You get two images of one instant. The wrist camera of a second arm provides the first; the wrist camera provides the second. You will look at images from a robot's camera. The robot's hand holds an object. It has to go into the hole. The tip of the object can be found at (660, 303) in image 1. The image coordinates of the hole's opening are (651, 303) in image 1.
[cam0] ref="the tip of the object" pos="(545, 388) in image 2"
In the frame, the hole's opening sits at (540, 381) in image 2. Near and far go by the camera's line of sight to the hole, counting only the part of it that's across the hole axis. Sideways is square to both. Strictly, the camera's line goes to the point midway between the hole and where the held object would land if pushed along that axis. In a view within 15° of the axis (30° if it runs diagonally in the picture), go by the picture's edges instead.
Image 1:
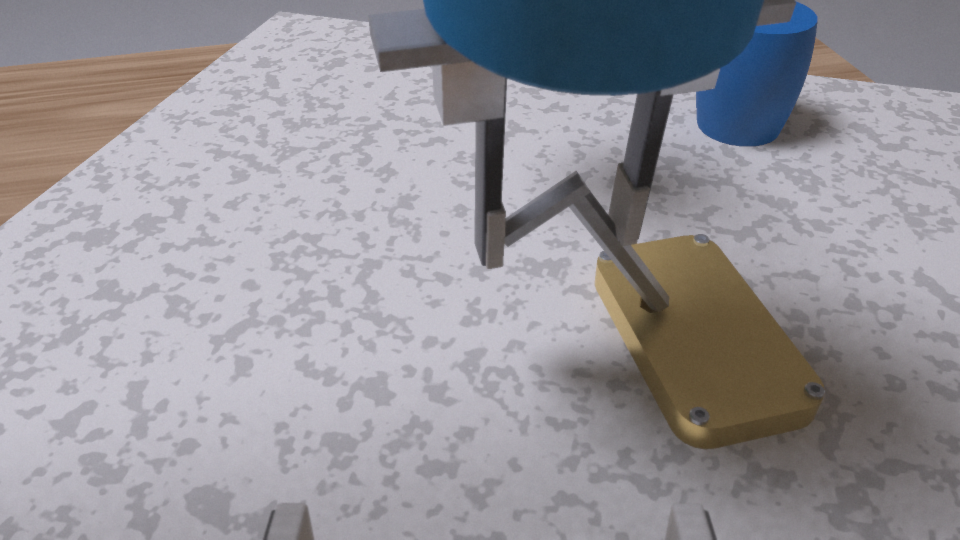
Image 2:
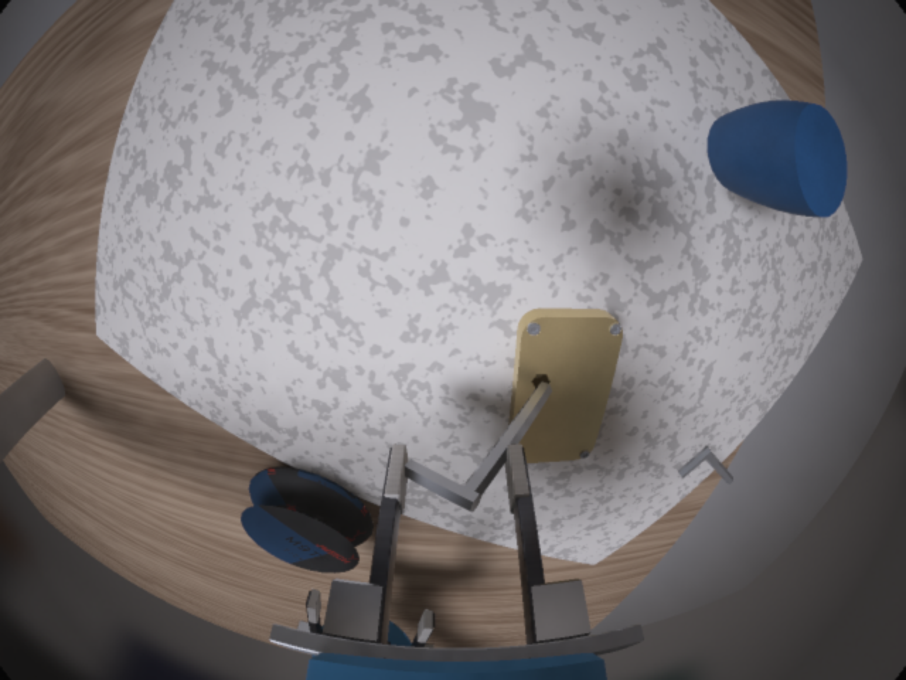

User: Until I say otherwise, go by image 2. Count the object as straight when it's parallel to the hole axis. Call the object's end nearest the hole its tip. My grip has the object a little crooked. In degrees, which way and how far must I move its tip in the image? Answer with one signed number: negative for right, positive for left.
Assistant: 32°
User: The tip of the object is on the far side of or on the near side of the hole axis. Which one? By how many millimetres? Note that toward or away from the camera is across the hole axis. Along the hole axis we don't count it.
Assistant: 3 mm to the far side
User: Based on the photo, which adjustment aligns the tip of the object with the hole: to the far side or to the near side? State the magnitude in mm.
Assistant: 3 mm to the near side
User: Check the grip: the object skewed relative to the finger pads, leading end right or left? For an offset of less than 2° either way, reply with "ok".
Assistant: Right
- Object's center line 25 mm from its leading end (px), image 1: (634, 269)
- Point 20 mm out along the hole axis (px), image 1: (659, 263)
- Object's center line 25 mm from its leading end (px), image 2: (525, 417)
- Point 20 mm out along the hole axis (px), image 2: (549, 405)
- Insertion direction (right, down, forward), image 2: [0.01, -0.44, 0.90]
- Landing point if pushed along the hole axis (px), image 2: (544, 385)
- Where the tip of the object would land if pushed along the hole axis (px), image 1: (659, 307)
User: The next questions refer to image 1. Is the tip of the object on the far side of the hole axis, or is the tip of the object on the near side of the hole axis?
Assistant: Near side
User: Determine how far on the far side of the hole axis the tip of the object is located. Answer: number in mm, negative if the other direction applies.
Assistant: -1
